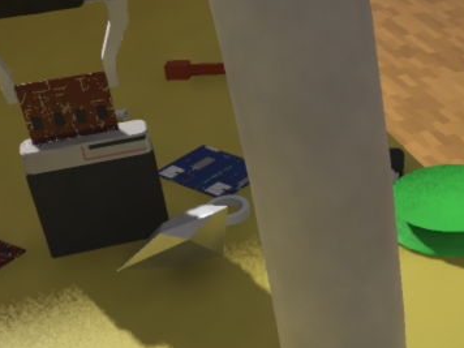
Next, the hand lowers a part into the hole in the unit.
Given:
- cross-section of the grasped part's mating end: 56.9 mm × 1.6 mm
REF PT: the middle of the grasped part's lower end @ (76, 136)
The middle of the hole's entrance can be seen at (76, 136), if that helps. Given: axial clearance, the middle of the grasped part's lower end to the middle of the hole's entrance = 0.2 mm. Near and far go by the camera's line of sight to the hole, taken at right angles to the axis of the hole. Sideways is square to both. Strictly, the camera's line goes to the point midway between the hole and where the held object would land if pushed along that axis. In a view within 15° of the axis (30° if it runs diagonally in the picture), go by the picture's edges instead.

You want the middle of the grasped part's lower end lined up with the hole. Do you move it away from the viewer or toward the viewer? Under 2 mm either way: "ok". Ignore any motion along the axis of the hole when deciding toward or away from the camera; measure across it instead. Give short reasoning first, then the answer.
Bottom at (76, 136), hole at (76, 136)
Gap along the axis ≈ 0.2 mm
Pushed straight in, it lands at (76, 136)
Its miss has a component of 0.1 px toward the viewer
Scale that way ≈ 0.63 px/mm
Offset = 0.1 / 0.63 = 0.2 mm
Answer: ok
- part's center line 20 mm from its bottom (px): (68, 109)
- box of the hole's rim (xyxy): [31, 128, 120, 145]
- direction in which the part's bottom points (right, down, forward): [0.04, 0.81, 0.58]
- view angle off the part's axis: 66 degrees
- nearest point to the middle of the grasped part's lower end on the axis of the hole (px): (76, 136)
